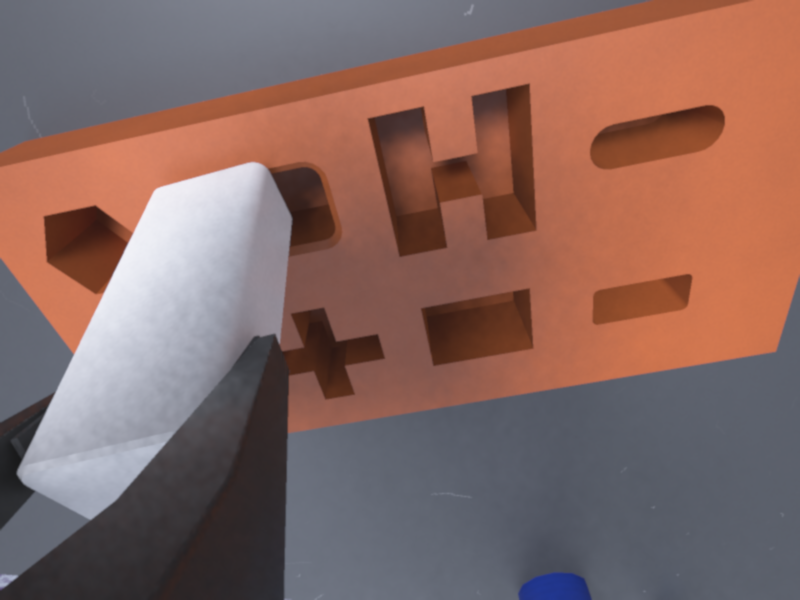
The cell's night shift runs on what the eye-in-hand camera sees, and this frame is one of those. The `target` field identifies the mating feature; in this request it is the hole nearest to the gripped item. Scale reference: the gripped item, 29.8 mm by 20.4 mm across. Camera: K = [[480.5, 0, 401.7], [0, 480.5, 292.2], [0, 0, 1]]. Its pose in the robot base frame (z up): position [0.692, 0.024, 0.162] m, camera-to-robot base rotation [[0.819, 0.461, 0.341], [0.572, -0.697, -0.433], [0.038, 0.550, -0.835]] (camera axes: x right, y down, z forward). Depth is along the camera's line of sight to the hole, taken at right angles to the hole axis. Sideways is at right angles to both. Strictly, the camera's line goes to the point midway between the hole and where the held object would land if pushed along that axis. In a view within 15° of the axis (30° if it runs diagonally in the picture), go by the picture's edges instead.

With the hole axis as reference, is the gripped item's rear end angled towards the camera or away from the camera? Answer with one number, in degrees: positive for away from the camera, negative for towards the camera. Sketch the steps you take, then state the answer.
Tip at (225, 207)
50 mm back along its center line: (182, 364)
If it were straight, that would be at (144, 328)
The difference has a component of 22.8 px away from the camera
At about 4.27 px/mm, that's 22.8 / 4.27 = 5.3 mm
Its rear end leans asin(5.3 / 50) = 6° that way, so its tip points towards the camera
=> +6
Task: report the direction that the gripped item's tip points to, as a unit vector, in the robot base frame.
[-0.16, 0.11, -0.98]
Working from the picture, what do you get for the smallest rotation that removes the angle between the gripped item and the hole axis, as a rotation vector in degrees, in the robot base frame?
[-6, -9, 0]
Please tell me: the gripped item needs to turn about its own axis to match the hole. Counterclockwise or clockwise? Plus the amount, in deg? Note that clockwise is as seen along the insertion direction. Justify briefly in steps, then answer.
Across its tip, its midline runs from (174, 221) to (277, 193)
Matched to the hole, that would run from (172, 219) to (278, 196)
So it's rolled about 3° counterclockwise
=> 3° clockwise
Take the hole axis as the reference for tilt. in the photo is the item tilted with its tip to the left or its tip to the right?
left
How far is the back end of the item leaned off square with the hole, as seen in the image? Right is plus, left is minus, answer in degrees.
9°
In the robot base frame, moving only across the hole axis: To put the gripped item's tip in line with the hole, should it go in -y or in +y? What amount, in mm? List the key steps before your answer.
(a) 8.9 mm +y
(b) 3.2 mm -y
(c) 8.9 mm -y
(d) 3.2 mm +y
Move right ≈ 10.8 mm, along [1.00, 0.01, 0.00]
Move away from the camera ≈ -3.1 mm, along [0.01, -1.00, 0.00]
y: 10.8 × 0.01 + -3.1 × -1.0 = 3.2 mm
=> d
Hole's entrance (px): (271, 216)
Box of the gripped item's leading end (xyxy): [152, 161, 292, 249]
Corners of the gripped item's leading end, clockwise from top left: (152, 191), (261, 161), (292, 223), (193, 249)
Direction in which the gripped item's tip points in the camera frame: [-0.11, -0.69, 0.72]
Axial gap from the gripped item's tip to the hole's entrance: 2.2 mm
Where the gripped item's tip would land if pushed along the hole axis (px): (227, 204)
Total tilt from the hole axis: 11°
